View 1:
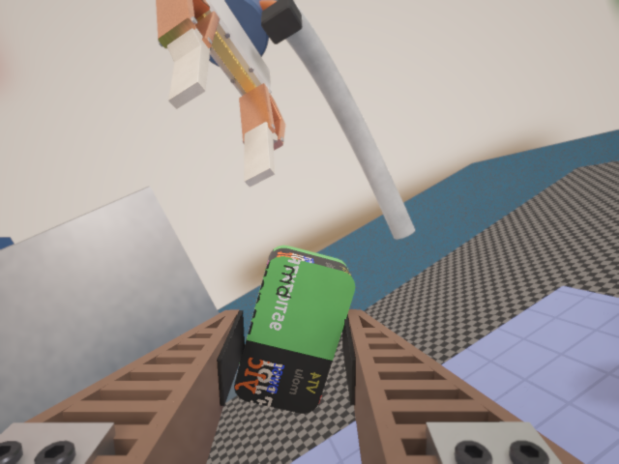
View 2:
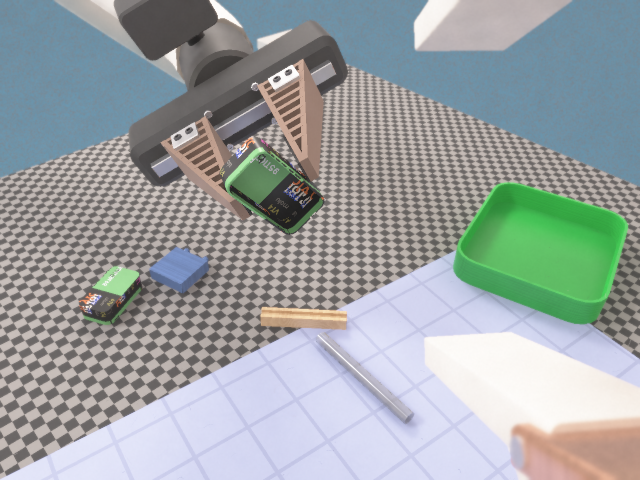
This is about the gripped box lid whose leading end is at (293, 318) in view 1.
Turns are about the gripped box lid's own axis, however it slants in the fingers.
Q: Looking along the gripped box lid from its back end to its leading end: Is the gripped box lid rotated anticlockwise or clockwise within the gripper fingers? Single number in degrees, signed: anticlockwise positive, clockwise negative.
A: -16
